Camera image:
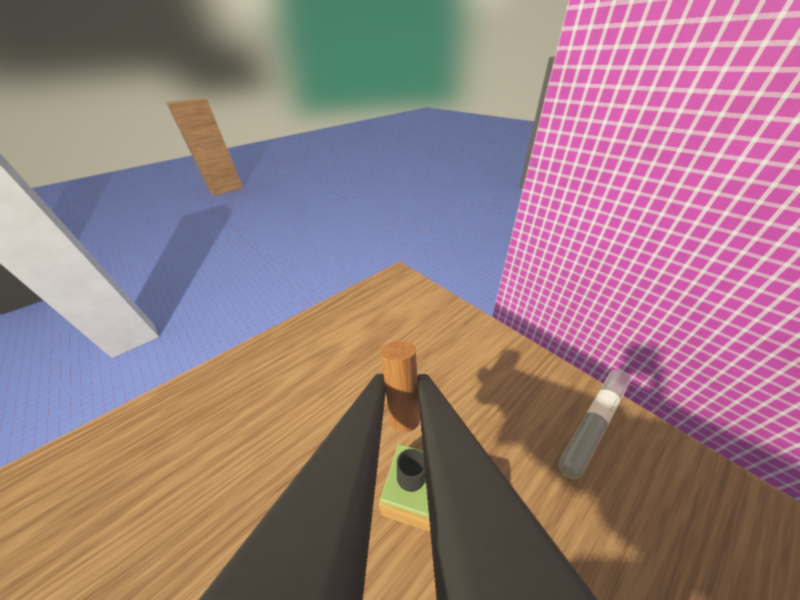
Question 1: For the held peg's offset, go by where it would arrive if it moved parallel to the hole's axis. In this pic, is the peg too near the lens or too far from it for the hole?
Too near

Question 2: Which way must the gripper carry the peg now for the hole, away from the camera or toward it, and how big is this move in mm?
Away from the camera, 2.2 mm.

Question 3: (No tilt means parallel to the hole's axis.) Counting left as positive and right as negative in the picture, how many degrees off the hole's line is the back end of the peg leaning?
5°

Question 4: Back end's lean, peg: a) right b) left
b

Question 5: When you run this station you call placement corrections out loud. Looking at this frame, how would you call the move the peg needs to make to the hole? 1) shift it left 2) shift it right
2

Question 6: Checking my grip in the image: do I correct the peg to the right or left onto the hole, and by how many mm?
Right, 4.6 mm

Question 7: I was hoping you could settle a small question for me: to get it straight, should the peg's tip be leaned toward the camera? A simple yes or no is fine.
No
